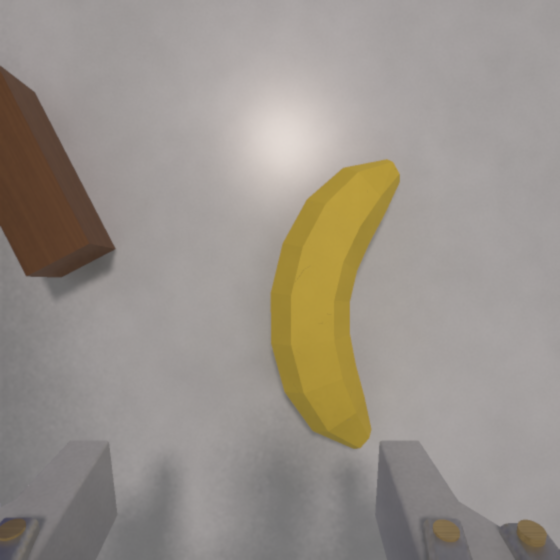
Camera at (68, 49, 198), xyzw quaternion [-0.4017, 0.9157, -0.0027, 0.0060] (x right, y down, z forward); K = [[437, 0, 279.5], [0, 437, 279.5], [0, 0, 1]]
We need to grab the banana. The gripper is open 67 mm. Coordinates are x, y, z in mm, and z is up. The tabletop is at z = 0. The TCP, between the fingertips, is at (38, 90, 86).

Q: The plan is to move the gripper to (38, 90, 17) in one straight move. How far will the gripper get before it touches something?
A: About 63 mm

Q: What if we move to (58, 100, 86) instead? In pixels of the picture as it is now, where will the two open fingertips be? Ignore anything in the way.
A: (31, 447) and (294, 447)
